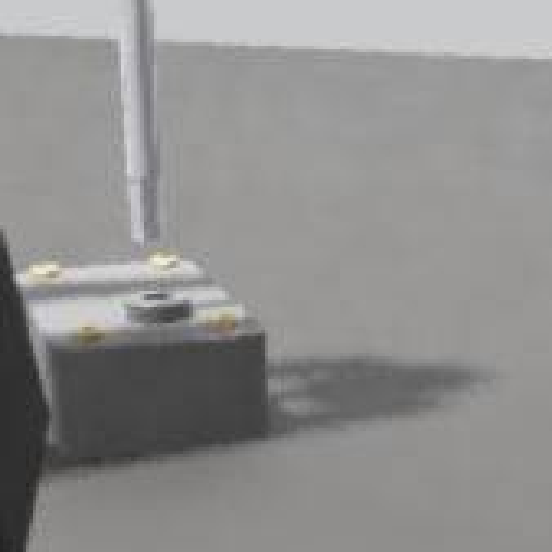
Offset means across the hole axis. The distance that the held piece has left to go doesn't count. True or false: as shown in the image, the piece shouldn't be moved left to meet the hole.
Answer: True
